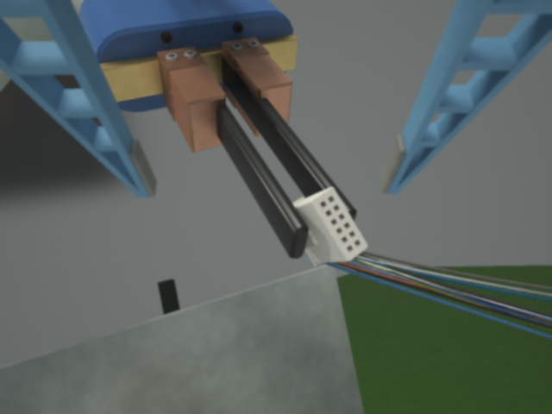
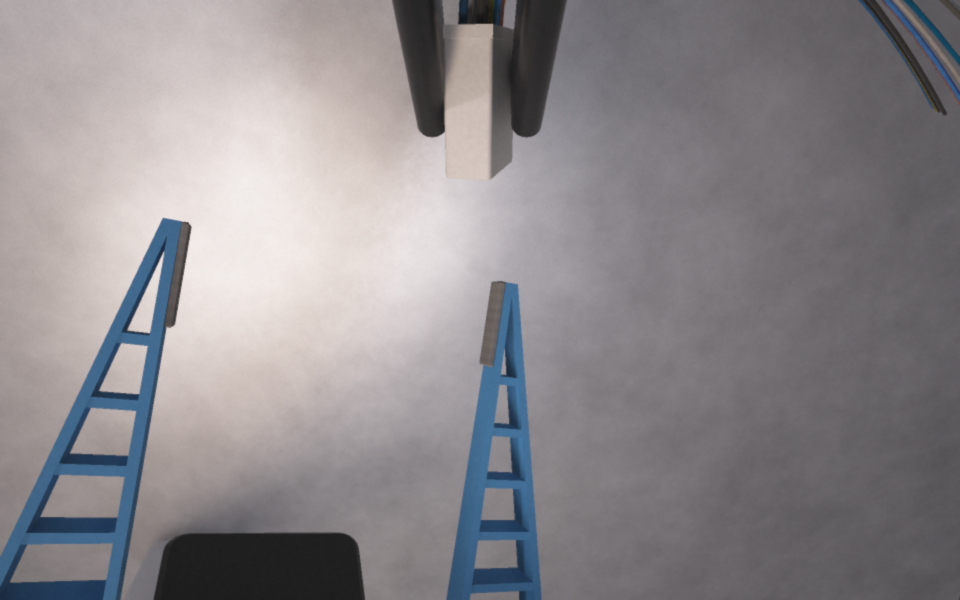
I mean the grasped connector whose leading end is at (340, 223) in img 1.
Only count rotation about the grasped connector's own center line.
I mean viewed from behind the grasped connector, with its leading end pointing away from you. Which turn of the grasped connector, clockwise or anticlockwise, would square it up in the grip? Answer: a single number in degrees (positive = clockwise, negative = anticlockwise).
-14
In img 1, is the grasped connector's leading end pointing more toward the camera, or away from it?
Toward
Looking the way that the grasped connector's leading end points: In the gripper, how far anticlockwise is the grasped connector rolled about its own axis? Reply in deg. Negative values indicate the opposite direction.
-14
